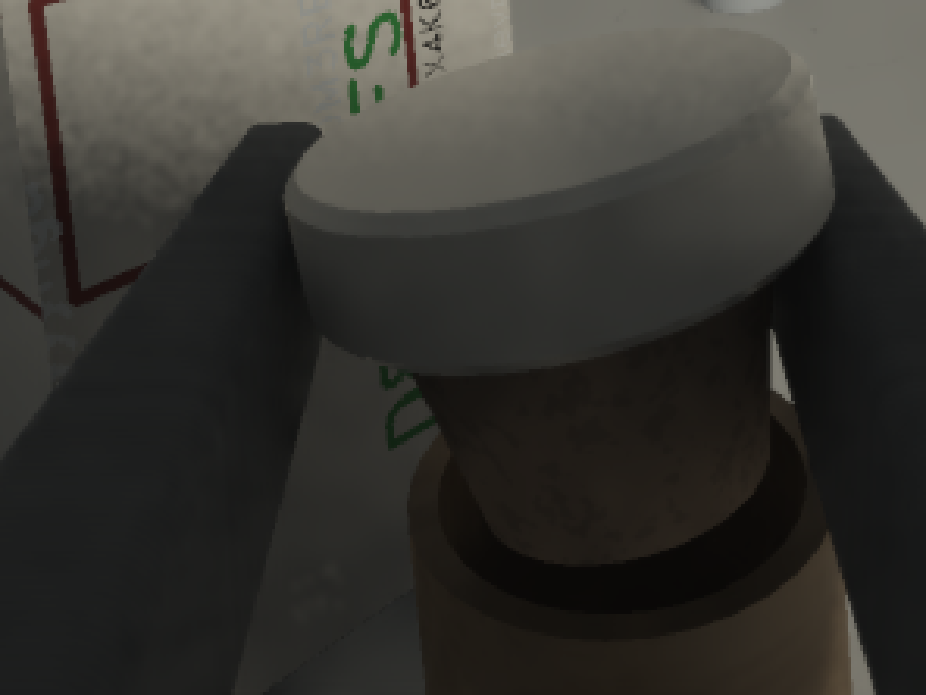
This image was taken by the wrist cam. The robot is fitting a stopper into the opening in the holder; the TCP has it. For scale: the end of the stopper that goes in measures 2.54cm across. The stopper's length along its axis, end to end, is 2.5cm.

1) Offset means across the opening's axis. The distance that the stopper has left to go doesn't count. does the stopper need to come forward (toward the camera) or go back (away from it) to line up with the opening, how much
back, 3.9 mm
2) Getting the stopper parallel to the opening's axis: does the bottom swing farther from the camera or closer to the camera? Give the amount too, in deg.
5.0 degrees farther
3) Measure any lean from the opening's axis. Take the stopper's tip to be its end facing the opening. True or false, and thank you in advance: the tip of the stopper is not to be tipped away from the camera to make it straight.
False
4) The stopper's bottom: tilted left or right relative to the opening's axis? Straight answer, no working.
Right
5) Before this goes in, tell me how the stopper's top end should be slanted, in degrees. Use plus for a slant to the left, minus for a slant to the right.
-7.7°
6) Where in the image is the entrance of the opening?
[620, 477]
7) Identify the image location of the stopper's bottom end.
[625, 469]
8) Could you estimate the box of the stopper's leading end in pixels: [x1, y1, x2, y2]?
[484, 391, 768, 564]
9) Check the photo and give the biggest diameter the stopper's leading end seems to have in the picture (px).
293
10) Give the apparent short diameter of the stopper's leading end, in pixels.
160
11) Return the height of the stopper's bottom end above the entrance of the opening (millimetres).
3.3
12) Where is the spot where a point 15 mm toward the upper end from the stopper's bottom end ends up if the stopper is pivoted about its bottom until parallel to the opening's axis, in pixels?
[607, 258]
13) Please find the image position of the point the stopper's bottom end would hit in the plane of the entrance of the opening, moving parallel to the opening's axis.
[629, 513]
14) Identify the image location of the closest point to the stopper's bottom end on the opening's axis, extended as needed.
[616, 434]
